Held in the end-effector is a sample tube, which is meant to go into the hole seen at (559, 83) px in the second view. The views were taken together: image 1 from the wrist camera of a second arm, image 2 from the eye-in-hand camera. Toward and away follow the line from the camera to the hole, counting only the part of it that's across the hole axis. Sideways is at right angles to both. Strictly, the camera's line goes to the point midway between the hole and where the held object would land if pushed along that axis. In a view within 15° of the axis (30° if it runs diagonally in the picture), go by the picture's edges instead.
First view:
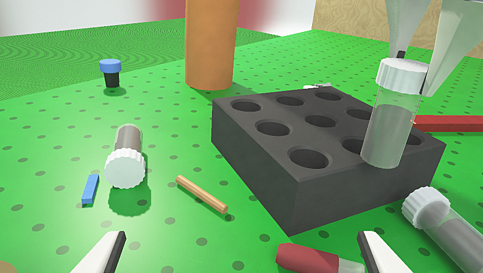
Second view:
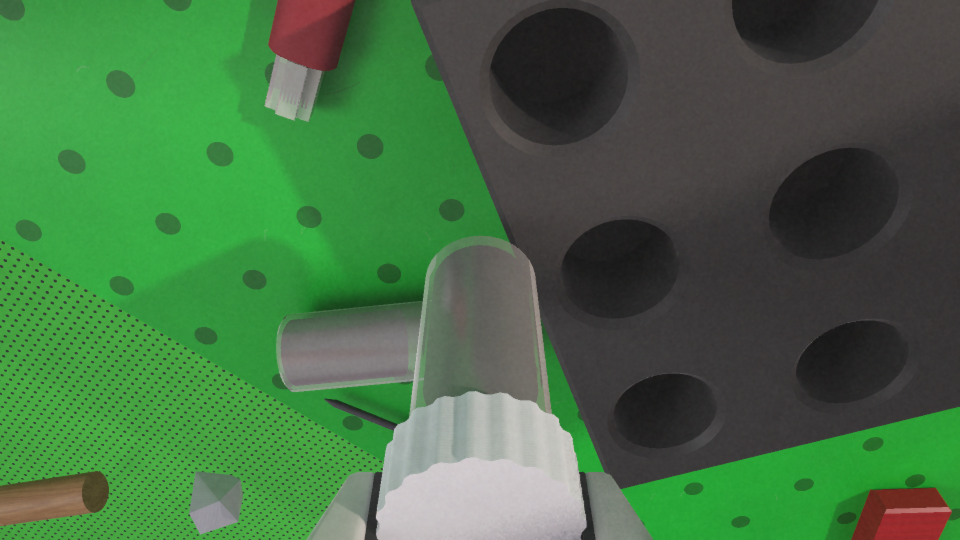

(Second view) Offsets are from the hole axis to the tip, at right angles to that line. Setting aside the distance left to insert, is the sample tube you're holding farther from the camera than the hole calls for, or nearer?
Farther
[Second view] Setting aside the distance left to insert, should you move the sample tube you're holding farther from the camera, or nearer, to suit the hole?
Nearer
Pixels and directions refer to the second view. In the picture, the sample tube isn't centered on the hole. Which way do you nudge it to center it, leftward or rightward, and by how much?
Rightward, 20.5 mm
